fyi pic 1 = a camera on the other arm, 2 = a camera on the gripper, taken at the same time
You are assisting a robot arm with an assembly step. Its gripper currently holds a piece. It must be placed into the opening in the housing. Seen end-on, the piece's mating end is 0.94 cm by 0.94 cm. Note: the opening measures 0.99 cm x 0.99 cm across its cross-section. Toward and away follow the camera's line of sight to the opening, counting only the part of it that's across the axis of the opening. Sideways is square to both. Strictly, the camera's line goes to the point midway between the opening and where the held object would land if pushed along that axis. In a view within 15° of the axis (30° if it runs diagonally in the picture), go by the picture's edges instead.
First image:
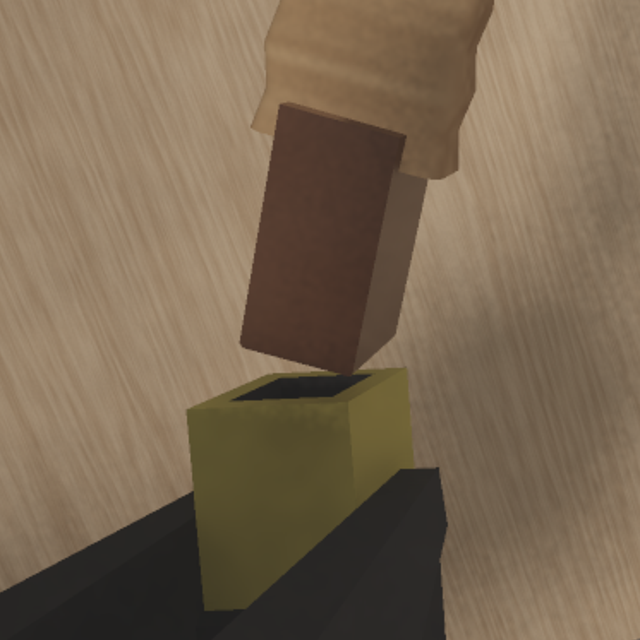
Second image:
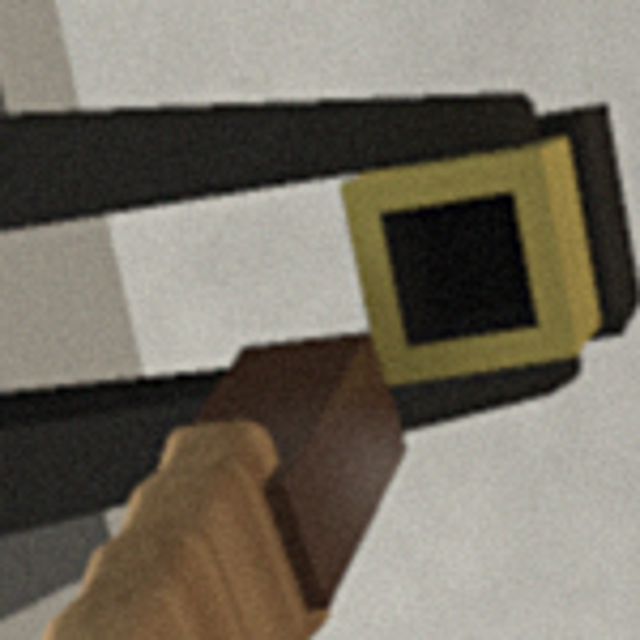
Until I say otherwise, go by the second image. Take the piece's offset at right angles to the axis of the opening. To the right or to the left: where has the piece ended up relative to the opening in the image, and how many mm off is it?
To the left, 8.8 mm

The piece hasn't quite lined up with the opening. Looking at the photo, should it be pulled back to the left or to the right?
It should be pulled back to the right.

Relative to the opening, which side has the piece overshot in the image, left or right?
Left

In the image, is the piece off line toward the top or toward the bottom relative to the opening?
Toward the bottom

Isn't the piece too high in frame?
No

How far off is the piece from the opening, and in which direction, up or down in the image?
8.0 mm down

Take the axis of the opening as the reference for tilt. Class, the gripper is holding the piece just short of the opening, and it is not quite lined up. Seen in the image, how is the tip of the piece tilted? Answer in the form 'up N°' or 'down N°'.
up 20°

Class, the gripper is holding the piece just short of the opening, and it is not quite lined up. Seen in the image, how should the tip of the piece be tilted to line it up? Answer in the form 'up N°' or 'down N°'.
down 20°

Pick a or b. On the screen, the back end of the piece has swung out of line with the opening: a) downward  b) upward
a

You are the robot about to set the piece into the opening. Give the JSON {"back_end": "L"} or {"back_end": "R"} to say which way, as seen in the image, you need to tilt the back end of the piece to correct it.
{"back_end": "R"}

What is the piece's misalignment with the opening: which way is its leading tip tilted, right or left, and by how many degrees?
Right, 6 degrees
